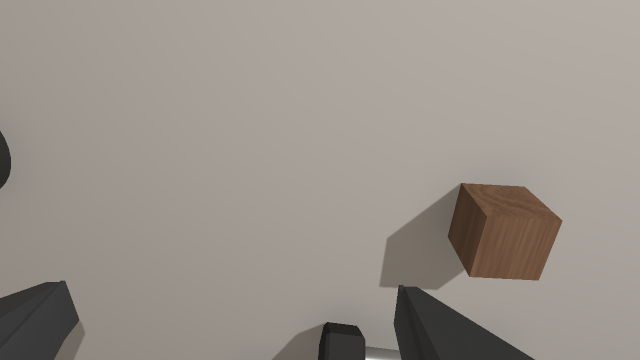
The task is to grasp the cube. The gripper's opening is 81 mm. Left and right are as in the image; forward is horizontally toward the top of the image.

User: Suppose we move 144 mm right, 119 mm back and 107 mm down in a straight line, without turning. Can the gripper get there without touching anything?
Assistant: Yes
